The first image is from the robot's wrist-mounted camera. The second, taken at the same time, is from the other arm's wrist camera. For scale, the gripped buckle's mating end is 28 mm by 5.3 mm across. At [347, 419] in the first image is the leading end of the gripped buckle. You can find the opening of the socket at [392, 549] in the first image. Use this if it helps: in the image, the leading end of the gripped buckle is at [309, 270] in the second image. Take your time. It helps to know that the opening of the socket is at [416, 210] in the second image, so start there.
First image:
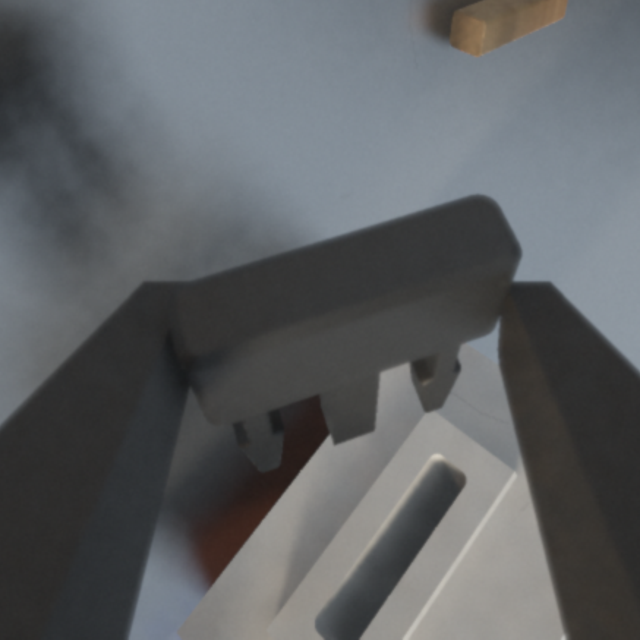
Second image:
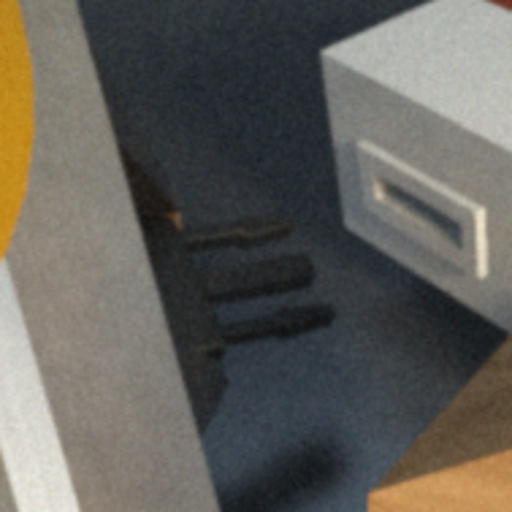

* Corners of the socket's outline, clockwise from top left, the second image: [372, 171], [461, 224], [463, 251], [375, 198]

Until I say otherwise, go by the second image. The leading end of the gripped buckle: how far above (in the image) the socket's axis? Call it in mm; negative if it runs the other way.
-0.4
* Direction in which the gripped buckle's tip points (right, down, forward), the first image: [0.00, 0.61, 0.80]
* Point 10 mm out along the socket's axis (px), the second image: [380, 230]

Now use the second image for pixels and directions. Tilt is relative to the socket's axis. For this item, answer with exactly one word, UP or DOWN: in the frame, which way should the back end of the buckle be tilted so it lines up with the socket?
DOWN

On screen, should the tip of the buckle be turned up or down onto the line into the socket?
up

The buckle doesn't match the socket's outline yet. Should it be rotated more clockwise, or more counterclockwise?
It should be rotated more counterclockwise.

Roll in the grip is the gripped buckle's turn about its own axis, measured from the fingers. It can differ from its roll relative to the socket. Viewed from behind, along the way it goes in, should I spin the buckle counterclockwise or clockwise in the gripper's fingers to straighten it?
clockwise

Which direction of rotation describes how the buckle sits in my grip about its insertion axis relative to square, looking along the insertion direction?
Counterclockwise
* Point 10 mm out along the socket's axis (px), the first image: [375, 532]
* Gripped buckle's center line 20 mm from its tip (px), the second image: [223, 285]
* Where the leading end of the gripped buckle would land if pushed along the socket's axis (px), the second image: [396, 223]
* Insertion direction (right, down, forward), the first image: [0.27, 0.62, 0.74]
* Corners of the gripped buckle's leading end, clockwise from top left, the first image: [249, 432], [429, 369], [444, 407], [260, 473]
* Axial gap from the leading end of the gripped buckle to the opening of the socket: 24.0 mm

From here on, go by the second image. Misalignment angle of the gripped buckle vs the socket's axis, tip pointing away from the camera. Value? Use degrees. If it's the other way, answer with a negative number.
+2

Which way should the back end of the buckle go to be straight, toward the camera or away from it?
Away from the camera, by 2°.
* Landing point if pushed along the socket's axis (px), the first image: [390, 473]

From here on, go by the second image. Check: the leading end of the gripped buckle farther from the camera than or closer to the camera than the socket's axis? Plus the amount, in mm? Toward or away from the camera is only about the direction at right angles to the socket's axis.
10.4 mm farther

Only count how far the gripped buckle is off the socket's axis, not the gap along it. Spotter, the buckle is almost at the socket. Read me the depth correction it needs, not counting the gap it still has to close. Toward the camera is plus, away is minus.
+10.4 mm
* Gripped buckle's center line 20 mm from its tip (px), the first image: [347, 364]
